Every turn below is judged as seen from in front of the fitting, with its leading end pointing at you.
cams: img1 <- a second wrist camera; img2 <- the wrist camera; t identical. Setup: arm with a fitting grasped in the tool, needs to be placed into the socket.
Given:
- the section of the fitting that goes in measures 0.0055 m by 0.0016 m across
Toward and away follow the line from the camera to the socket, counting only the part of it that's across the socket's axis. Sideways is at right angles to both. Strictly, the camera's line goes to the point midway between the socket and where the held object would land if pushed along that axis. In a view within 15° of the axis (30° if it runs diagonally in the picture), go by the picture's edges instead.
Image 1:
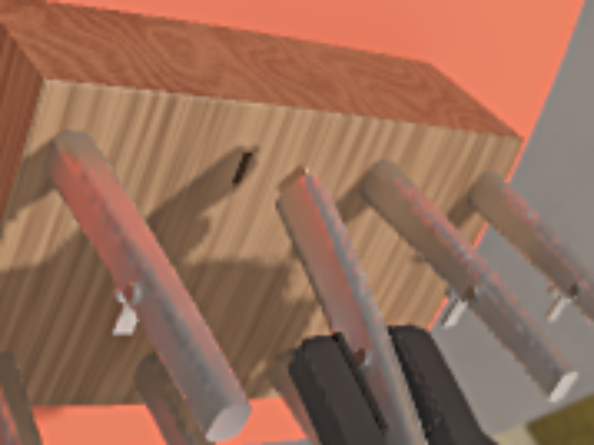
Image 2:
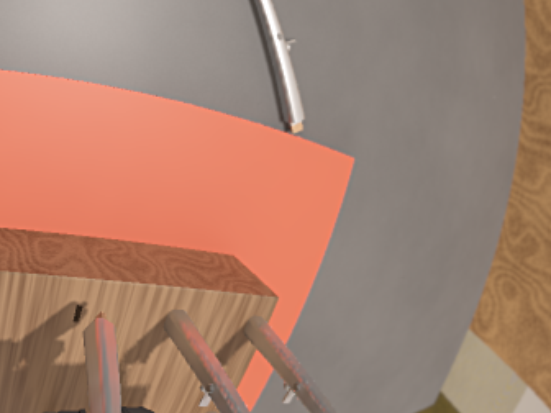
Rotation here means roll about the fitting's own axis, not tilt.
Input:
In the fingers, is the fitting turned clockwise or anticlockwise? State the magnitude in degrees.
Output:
anticlockwise, 28.1°
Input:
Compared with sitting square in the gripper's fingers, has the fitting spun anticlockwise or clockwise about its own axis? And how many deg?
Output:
anticlockwise, 28.1°
